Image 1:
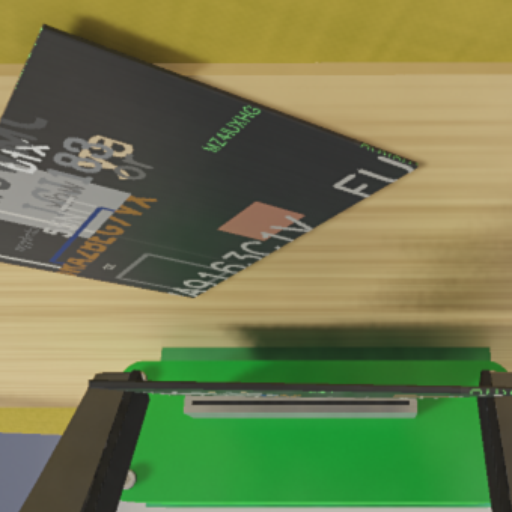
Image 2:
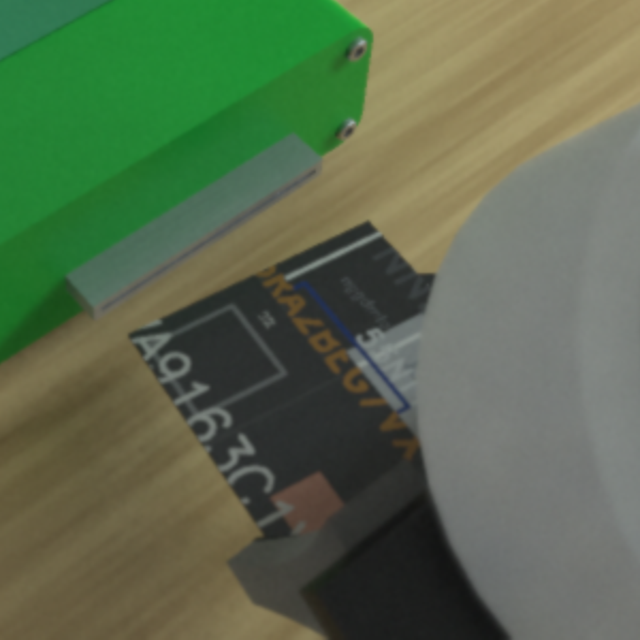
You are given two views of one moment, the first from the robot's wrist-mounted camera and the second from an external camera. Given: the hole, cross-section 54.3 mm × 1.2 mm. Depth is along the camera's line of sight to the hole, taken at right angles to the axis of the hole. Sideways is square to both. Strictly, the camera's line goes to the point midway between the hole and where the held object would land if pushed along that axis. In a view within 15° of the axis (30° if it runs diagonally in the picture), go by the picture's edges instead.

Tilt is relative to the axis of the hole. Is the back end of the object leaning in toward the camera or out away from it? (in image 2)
toward
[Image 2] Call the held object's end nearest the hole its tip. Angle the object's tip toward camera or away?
toward
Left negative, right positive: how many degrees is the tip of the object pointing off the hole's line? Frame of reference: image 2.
5°
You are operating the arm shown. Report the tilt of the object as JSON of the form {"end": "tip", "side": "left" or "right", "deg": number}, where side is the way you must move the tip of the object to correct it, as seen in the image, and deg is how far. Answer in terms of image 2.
{"end": "tip", "side": "left", "deg": 5}
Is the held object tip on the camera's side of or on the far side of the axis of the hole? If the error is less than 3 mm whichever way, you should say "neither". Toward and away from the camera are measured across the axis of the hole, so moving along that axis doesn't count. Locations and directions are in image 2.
neither
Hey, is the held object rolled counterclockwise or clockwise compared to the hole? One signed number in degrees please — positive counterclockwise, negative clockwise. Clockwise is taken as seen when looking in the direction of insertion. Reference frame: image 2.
0
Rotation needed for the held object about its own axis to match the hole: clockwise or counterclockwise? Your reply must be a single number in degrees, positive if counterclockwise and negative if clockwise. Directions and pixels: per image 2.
0
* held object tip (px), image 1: (295, 395)
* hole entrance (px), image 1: (300, 402)
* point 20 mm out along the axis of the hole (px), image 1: (291, 389)
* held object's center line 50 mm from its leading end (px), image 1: (311, 392)
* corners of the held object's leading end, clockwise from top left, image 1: (182, 391), (402, 394), (402, 398), (182, 395)
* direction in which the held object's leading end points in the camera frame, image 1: [-0.16, 0.18, 0.97]
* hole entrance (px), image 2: (212, 237)
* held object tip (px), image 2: (251, 276)
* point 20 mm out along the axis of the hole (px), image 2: (278, 304)
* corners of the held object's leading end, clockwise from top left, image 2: (133, 330), (362, 222), (362, 225), (134, 333)
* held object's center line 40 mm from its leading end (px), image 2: (367, 421)
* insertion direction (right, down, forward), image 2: [-0.62, -0.59, 0.52]
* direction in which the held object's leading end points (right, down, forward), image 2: [-0.47, -0.56, 0.68]
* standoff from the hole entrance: 11.8 mm
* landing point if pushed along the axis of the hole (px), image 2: (212, 237)
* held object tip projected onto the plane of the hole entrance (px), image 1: (300, 402)
